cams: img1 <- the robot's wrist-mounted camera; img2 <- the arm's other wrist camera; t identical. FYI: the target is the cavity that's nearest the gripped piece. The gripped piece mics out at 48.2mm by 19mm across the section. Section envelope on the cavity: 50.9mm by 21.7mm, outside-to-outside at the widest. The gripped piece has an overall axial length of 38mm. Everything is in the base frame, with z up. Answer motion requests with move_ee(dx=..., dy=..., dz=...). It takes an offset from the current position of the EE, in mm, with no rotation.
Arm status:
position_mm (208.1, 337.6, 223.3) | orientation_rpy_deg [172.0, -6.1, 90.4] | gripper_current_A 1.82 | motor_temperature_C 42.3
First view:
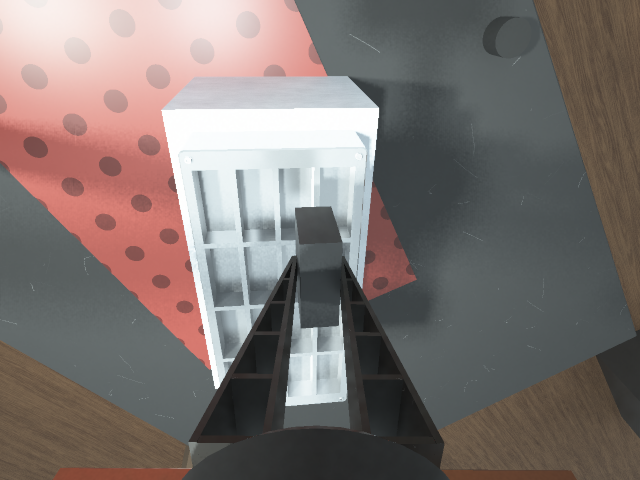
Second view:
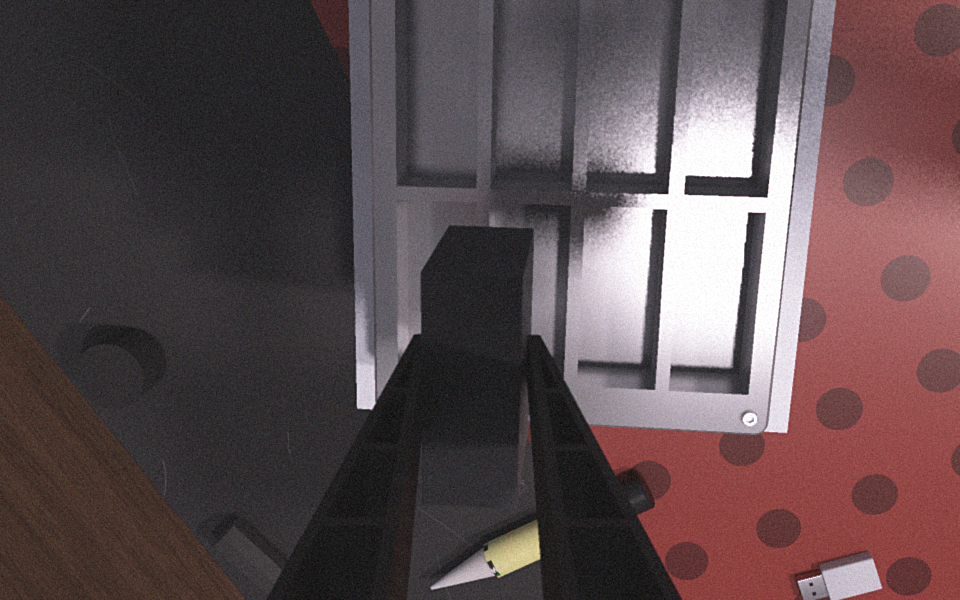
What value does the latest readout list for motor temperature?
42.3 C

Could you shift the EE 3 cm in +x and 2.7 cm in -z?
move_ee(dx=30.0, dy=0.0, dz=-27.0)
